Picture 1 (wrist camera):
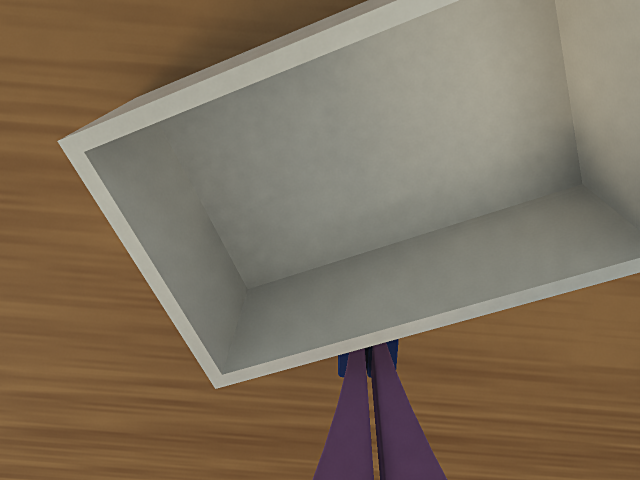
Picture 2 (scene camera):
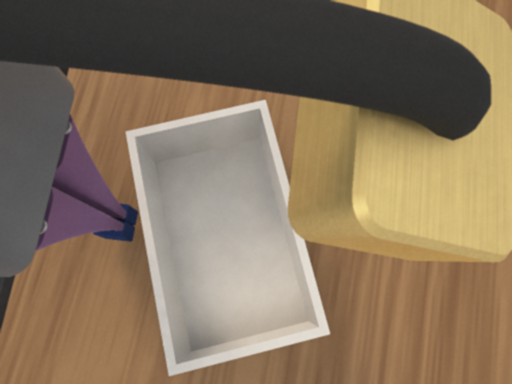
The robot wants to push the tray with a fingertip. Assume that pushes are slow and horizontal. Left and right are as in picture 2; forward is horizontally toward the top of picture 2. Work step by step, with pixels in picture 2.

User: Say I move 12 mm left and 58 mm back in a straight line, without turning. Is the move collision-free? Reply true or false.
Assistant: Path of the gripper's tip: (121, 224) to (90, 331)
Height above the table: 8 mm to 8 mm
Nothing is in the way.
Answer: true
